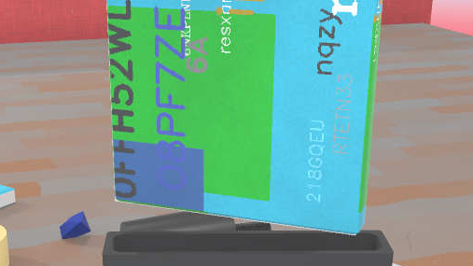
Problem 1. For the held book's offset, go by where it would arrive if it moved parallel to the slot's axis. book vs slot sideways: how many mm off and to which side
3.8 mm, left
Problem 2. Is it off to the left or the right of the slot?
left
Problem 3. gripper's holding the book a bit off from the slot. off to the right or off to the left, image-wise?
to the left
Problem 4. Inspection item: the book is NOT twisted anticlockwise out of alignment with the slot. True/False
True
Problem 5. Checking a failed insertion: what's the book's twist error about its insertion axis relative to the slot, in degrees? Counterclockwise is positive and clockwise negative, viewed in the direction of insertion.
-23°
